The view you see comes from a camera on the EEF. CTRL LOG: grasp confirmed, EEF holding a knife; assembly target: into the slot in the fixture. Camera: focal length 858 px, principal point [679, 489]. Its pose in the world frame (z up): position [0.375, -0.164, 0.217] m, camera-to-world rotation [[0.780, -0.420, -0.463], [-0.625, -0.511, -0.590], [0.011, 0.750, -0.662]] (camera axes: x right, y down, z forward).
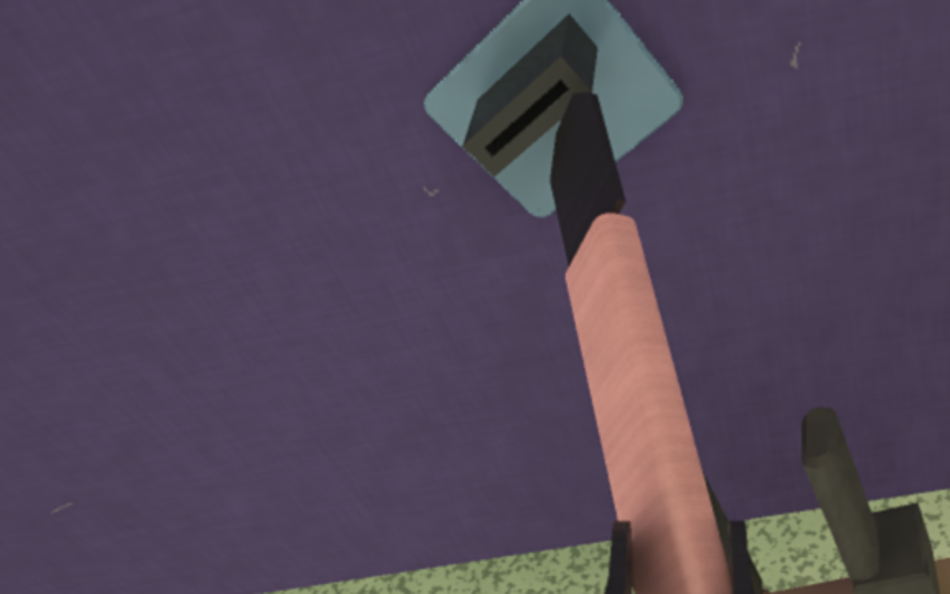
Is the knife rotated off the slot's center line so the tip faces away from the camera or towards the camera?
Towards
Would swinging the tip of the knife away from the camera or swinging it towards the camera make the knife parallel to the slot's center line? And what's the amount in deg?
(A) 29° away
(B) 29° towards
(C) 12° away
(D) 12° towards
C
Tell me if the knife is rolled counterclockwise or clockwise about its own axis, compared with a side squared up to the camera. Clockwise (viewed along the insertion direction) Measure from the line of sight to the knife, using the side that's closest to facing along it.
Clockwise
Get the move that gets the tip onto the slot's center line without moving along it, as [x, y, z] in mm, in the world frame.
[-11.8, 2.4, 0.0]
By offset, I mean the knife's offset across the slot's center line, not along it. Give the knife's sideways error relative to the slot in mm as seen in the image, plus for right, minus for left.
+9 mm
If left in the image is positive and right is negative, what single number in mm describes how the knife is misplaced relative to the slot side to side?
-9 mm
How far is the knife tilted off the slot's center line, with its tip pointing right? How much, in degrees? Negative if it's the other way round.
-17
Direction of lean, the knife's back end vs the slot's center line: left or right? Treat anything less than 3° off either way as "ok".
Right
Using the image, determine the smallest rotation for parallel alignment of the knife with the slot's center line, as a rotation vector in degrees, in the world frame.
[-20, 0, 0]
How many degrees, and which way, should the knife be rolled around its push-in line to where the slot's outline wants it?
26° clockwise.
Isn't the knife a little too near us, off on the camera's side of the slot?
Yes
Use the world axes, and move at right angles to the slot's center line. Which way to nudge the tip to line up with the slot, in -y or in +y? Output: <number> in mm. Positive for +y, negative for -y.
2
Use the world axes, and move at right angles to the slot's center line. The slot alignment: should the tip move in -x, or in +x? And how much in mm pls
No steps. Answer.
12 mm -x
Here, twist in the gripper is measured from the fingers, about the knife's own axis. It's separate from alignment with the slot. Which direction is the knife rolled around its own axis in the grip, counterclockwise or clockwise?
Clockwise
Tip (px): [566, 113]
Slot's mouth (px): [525, 120]
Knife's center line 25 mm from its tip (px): [586, 197]
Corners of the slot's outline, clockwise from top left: [484, 148], [560, 80], [569, 89], [493, 157]
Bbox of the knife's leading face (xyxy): [555, 92, 577, 134]
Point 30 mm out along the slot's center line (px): [510, 186]
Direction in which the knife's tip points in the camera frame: [-0.22, -0.88, 0.41]
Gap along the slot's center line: 9 mm
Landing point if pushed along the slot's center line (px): [569, 96]
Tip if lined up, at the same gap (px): [521, 138]
